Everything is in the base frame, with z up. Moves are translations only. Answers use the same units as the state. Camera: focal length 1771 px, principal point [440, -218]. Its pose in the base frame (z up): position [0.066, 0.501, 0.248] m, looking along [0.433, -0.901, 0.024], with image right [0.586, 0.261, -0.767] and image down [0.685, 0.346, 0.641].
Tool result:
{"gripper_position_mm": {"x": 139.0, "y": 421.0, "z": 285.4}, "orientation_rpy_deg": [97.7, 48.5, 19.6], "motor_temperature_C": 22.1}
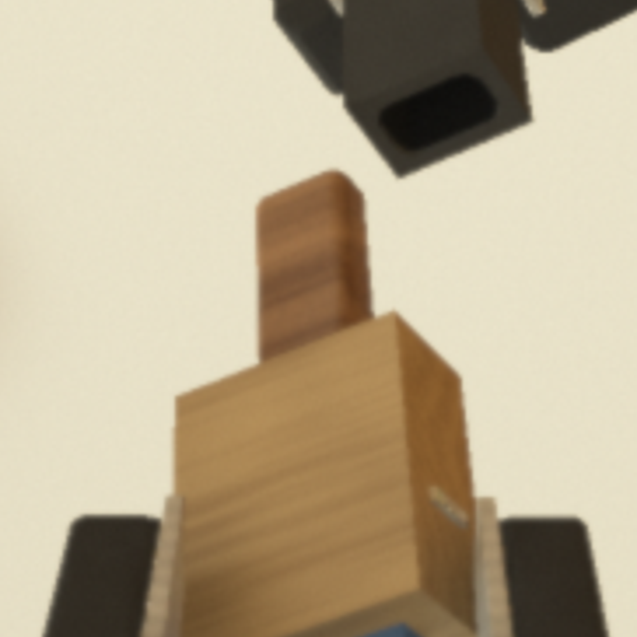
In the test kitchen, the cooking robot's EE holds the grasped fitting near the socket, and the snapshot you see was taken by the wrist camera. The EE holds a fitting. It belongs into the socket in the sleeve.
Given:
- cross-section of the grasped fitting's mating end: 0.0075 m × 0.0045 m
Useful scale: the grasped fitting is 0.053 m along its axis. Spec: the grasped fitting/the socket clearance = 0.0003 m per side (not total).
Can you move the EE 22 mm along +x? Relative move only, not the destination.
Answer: {"x": 22.0, "y": 0.0, "z": 0.0}

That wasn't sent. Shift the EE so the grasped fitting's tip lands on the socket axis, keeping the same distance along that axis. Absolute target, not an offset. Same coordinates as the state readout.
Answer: {"x": 140.3, "y": 423.9, "z": 275.2}

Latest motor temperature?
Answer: 22.1 C
